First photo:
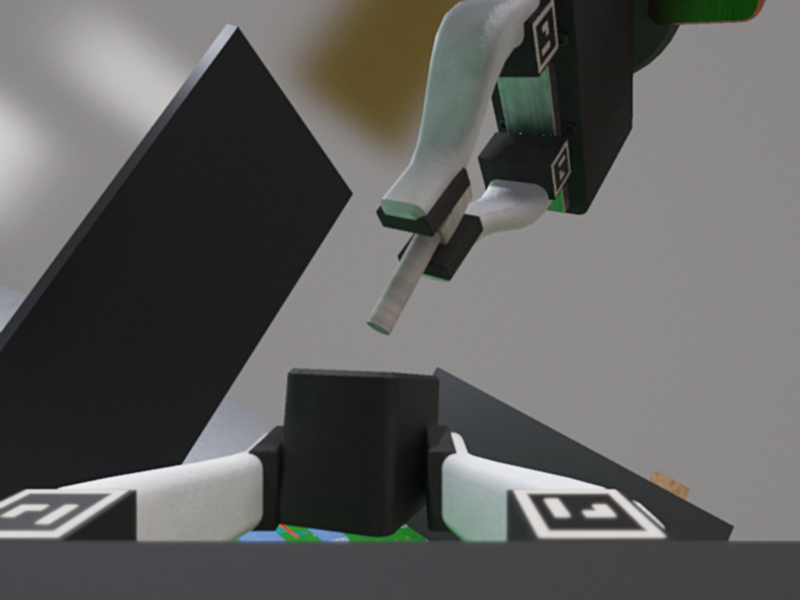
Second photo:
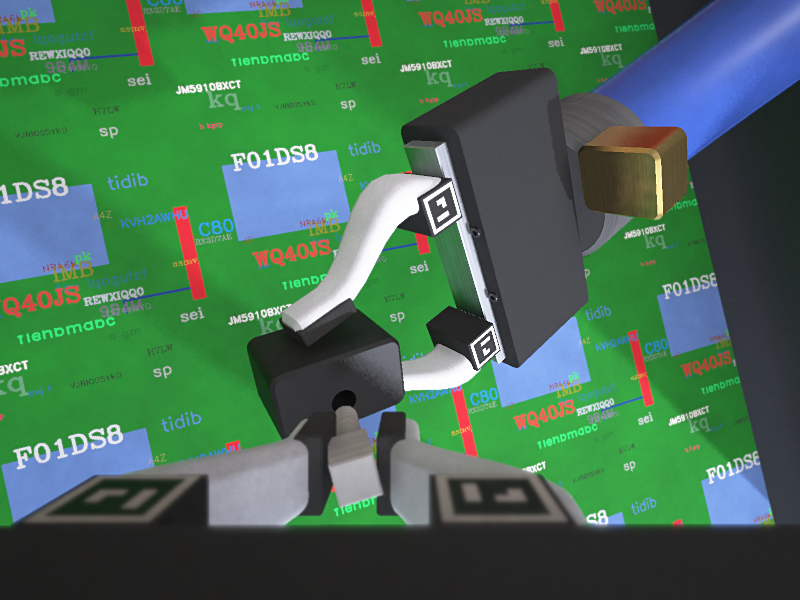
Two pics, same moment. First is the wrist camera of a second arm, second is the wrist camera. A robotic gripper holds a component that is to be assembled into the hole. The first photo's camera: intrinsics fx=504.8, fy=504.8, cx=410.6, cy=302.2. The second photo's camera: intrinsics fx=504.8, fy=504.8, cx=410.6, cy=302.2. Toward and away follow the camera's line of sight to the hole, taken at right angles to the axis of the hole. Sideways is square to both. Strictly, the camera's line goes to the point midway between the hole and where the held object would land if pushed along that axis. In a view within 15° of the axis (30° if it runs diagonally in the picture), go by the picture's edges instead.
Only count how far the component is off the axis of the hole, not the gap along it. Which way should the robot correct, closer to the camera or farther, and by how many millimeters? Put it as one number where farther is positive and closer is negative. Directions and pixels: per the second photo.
+4 mm
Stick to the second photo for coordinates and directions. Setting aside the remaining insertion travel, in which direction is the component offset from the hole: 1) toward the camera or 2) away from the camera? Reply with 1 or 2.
1
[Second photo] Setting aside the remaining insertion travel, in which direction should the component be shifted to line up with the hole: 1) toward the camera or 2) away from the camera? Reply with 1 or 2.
2
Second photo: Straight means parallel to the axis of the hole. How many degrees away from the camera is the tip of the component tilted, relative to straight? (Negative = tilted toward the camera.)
25.4°
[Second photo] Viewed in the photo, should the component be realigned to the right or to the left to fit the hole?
Right
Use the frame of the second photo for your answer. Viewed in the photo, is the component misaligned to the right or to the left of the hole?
Left
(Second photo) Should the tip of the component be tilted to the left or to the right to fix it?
The tip should be tilted to the left.
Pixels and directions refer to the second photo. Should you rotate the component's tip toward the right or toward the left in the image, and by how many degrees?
Toward the left, 6.5°
